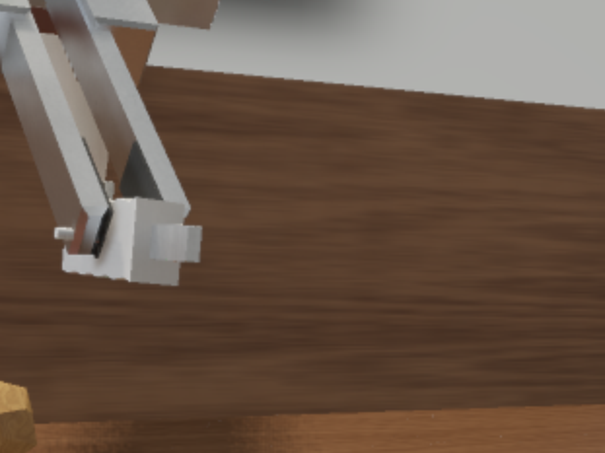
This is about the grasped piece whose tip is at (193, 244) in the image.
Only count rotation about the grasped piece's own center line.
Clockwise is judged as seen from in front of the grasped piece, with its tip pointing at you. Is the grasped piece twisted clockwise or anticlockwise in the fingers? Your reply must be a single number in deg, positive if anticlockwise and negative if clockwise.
-6
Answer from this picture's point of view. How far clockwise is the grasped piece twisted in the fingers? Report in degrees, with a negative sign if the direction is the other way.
6
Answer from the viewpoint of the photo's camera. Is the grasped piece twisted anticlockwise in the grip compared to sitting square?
No
